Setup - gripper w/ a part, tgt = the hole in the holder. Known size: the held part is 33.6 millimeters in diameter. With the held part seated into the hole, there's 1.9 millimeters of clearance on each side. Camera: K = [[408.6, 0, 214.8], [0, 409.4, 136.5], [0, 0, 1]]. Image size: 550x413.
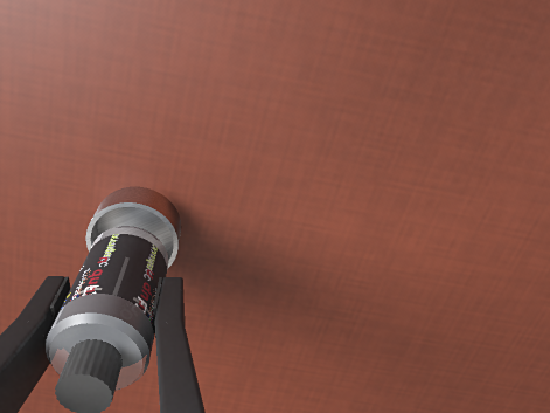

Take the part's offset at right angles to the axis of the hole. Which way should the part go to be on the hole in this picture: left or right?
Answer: left

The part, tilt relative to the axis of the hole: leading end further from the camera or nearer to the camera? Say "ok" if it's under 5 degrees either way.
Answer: ok

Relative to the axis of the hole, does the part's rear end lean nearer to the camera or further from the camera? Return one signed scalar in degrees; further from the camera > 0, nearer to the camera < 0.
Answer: 0.1

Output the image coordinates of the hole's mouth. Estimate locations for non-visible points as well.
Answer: (132, 243)

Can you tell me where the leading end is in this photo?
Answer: (130, 256)

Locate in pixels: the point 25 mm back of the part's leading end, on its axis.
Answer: (116, 298)

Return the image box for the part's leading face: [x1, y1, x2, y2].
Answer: [96, 227, 164, 283]

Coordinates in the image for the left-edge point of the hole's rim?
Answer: (91, 230)

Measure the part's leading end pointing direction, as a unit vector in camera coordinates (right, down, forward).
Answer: [0.02, -0.36, 0.93]

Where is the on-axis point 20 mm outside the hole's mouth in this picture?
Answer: (121, 272)

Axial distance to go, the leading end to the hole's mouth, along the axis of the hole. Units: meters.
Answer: 0.0080 m

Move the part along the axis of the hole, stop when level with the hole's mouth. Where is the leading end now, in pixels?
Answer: (134, 245)

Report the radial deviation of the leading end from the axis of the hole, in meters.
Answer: 0.0015

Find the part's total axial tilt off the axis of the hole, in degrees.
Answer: 0.2
